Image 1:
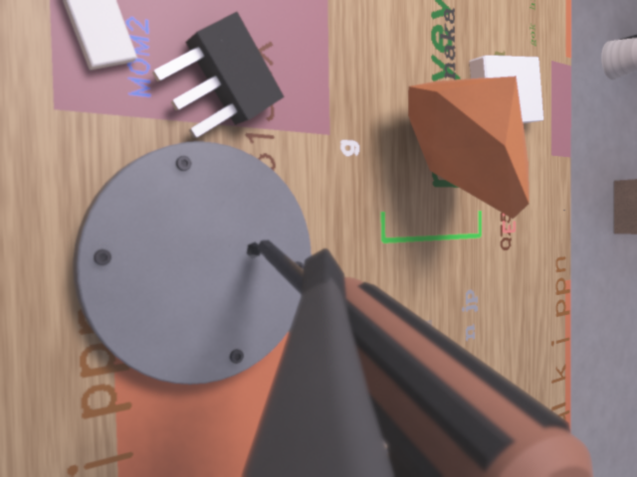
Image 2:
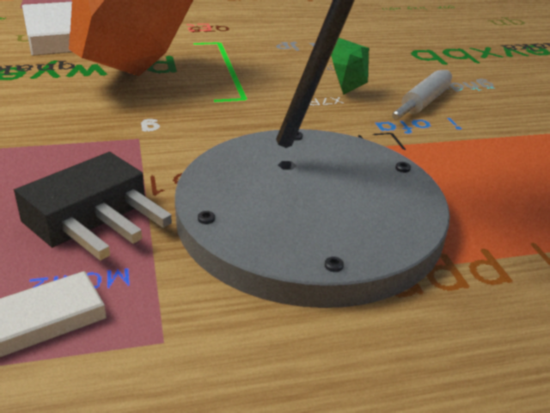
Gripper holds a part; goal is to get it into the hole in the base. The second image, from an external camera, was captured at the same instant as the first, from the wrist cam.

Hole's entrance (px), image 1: (253, 250)
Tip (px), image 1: (264, 246)
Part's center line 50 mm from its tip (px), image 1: (312, 292)
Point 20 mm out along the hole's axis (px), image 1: (277, 252)
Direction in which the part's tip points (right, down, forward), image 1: [-0.41, -0.27, 0.87]
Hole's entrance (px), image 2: (287, 165)
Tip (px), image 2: (283, 143)
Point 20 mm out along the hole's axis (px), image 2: (290, 116)
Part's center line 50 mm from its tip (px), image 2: (336, 17)
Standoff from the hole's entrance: 9 mm
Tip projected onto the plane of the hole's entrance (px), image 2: (282, 165)
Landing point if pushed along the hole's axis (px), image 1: (253, 245)
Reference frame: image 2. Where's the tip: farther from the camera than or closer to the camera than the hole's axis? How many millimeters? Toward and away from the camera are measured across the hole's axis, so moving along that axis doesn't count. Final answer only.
0 mm
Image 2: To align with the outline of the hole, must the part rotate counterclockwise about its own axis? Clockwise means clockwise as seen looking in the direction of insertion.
Yes
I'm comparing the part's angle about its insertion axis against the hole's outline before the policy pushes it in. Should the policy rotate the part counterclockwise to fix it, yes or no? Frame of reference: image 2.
Yes.
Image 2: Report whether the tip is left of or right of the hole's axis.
Left
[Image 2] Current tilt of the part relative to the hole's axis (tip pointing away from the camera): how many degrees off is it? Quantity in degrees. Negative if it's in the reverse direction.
6
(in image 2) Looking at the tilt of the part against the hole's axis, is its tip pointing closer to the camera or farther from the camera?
Farther
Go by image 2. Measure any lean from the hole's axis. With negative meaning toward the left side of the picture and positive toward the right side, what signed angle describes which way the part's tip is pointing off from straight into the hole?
-16°
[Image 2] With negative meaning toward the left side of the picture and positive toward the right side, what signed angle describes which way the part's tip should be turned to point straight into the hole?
+16°
